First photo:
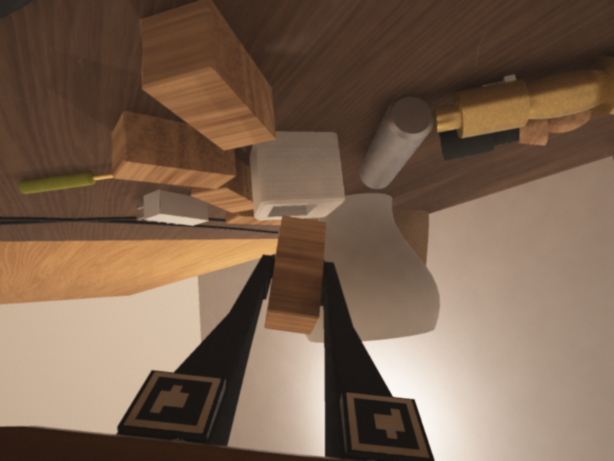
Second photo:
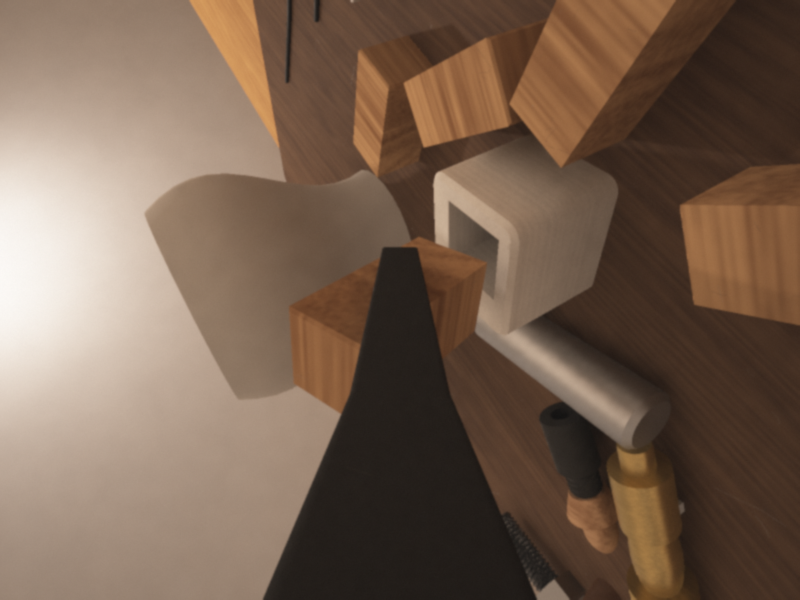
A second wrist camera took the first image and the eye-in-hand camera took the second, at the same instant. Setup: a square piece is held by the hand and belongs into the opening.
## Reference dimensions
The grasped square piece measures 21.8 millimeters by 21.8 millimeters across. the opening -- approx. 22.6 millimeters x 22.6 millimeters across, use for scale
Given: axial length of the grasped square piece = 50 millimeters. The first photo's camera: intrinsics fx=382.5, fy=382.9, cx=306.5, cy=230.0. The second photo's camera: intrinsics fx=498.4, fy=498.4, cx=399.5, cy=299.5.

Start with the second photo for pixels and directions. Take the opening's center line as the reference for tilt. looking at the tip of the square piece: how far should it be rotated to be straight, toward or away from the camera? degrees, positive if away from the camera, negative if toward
-26°
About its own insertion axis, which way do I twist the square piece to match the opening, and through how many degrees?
Clockwise, through 5 degrees.
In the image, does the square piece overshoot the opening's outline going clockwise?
No.
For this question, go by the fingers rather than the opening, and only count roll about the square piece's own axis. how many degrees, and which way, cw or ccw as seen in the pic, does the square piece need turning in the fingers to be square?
5° ccw
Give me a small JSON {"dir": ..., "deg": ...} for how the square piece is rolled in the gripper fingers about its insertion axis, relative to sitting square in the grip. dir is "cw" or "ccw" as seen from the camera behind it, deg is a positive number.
{"dir": "cw", "deg": 5}
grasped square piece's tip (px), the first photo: (301, 230)
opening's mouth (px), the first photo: (291, 211)
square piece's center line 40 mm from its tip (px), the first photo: (292, 303)
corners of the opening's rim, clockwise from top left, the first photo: (273, 206), (317, 204), (306, 215), (266, 217)
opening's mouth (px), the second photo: (471, 250)
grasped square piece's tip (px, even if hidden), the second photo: (448, 282)
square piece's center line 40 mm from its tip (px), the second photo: (354, 348)
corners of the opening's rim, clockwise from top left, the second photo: (448, 200), (499, 240), (493, 300), (448, 259)
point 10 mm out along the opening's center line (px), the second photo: (443, 264)
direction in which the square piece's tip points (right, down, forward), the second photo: [0.60, -0.39, 0.70]
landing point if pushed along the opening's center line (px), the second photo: (480, 266)
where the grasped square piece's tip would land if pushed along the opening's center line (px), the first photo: (299, 208)
